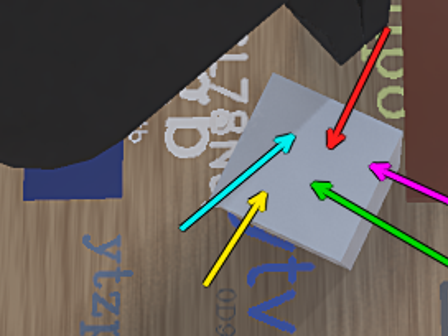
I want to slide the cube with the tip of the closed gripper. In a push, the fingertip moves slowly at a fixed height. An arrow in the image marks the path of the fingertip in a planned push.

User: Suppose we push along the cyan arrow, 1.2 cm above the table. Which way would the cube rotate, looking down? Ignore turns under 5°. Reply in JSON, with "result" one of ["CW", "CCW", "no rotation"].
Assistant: {"result": "CW"}
